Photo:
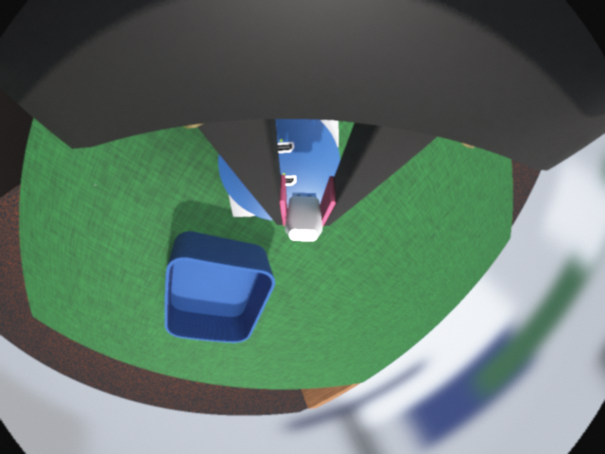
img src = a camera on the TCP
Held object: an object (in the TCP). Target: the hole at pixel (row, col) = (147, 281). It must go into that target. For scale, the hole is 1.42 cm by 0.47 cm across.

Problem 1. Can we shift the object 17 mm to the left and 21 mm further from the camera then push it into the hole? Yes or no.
No. That move goes the wrong way. Turn the object 4° anticlockwise, as seen from its rear end. Move the object 17 mm to the left and 21 mm nearer to the camera. Then slide it straight in.
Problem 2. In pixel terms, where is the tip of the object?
[304, 195]
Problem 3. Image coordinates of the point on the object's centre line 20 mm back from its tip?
[303, 212]
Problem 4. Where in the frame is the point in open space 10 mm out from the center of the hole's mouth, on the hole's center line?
[280, 150]
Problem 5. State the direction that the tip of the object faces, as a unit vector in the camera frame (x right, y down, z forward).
[0.04, -0.55, 0.83]
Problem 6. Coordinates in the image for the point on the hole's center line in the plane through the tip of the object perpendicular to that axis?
[278, 158]
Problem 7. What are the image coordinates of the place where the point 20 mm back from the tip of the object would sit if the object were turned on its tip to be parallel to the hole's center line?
[304, 211]
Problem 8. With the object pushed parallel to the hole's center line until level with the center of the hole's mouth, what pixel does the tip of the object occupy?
[303, 179]
